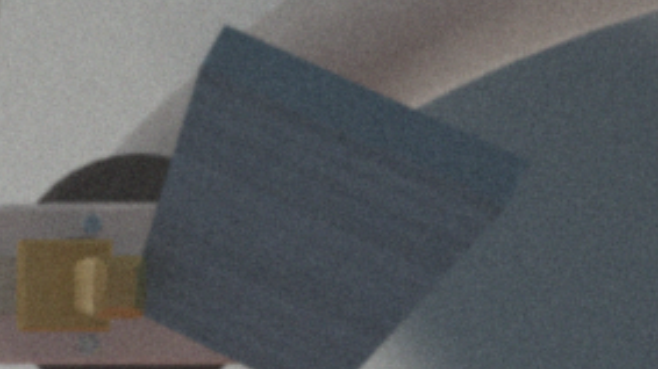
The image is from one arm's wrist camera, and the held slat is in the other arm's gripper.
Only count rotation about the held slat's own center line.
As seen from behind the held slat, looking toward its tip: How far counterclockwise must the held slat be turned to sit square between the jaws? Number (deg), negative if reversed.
-28
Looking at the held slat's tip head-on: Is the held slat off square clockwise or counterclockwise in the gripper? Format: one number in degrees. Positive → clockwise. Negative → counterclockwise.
28
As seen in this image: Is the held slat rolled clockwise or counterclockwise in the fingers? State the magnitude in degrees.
28° clockwise
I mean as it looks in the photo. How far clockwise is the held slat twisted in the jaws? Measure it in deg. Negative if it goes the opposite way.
28
